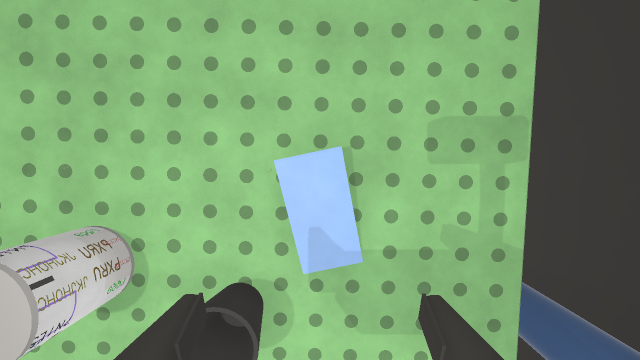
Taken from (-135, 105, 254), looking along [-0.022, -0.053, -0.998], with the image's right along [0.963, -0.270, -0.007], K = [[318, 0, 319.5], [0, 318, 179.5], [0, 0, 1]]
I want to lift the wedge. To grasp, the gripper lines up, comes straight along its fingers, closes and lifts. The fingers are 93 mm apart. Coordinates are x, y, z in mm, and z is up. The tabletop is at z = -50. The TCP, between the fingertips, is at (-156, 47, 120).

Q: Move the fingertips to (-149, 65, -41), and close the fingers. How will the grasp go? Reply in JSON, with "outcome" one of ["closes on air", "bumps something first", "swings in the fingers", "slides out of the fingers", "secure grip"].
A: {"outcome": "secure grip"}
